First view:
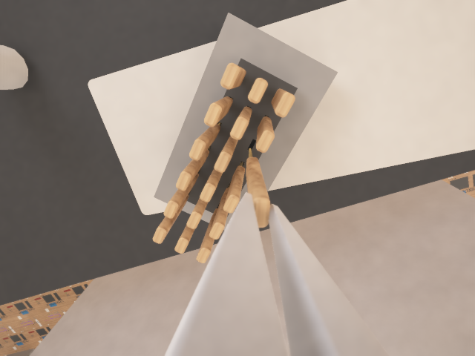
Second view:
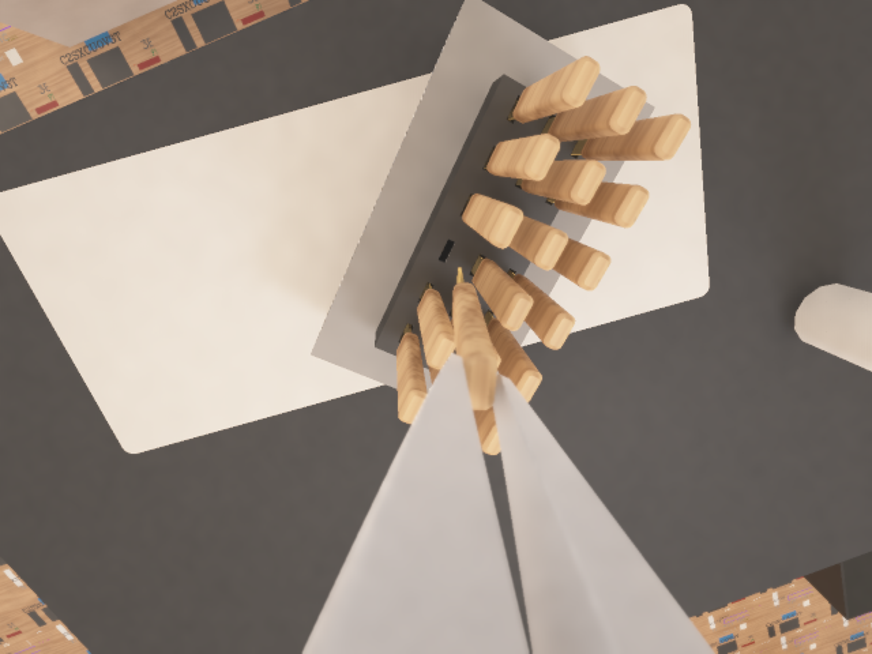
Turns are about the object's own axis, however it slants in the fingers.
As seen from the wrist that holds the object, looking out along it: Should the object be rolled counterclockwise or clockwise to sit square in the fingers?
Clockwise
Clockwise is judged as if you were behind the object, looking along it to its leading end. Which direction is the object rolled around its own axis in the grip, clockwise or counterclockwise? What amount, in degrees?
Counterclockwise, 24°
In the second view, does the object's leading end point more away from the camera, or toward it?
Away
